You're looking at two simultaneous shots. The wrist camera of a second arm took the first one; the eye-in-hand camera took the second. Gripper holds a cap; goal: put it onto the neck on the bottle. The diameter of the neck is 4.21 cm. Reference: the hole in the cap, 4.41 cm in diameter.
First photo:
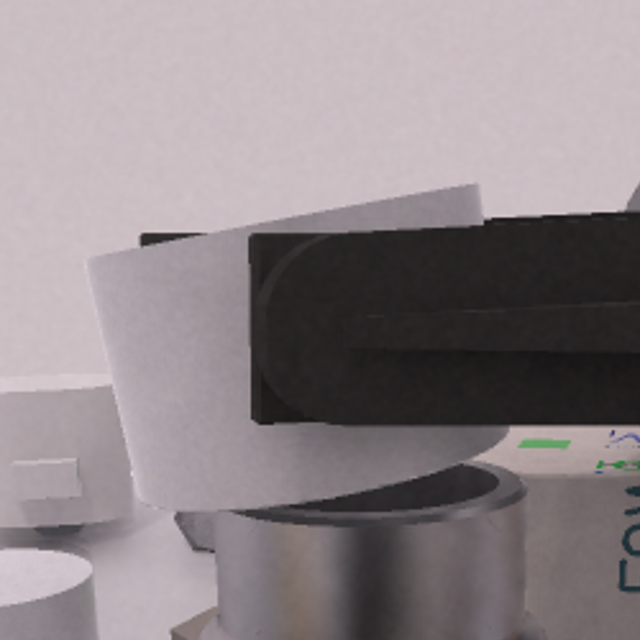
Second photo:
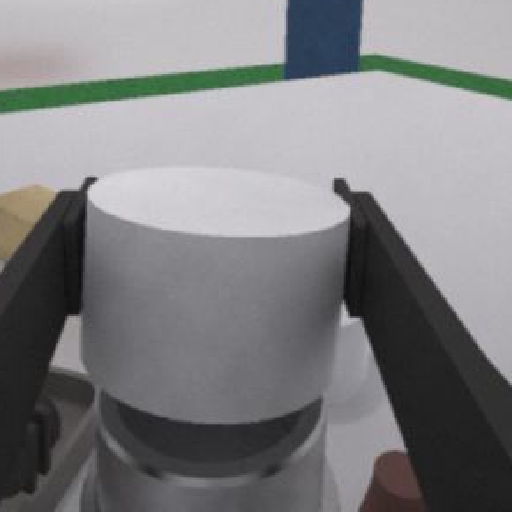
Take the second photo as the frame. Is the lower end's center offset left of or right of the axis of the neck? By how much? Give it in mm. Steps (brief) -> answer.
Lower end at (208, 345), neck at (210, 385)
Gap along the axis ≈ 3.7 mm
Pushed straight on, it lands at (208, 362)
Its miss has a component of 2.4 px left
Scale that way ≈ 5.31 px/mm
Offset = 2.4 / 5.31 = 0.5 mm
Final answer: Left, 0.5 mm

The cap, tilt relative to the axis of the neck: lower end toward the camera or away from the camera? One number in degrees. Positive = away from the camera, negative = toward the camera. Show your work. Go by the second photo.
If it were straight, the cap would be seen about 55° from end-on
It's seen about 63° from end-on
Its top leans 63 - 55 = 8° away from the camera, so its lower end points toward the camera
Final answer: -8

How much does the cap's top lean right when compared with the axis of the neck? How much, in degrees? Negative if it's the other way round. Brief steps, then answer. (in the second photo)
Lower end at (208, 345)
20 mm back along its center line: (215, 244)
If it were straight, that would be at (209, 249)
The difference has a component of 6.3 px right
At about 5.33 px/mm, that's 6.3 / 5.33 = 1.2 mm
Its top leans asin(1.2 / 20) = 3° that way, so its lower end points left
Final answer: +3

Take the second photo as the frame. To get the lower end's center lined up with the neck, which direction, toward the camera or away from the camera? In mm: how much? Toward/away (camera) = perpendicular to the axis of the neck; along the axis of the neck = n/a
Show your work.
The second photo: lower end at (208, 345), neck at (210, 385)
The first photo: lower end at (322, 460), neck at (368, 482)
Let g be the gap along the axis, d the offset away from the second photo's camera, and s the offset to the right in the second photo
s ≈ -0.4 mm
In the second photo it looks 7.0 mm out along the axis: 0.78 g + 0.62 d = 7.0
In the first photo it looks -5.9 mm across the axis (right is positive): -0.92 d - 0.39 s = -5.9
Solving: g = 3.7 mm, d = 6.6 mm
Final answer: Toward, 6.6 mm

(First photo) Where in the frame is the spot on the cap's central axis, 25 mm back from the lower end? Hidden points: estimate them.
(286, 260)

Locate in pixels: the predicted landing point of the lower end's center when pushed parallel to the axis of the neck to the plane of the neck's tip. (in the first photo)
(323, 487)
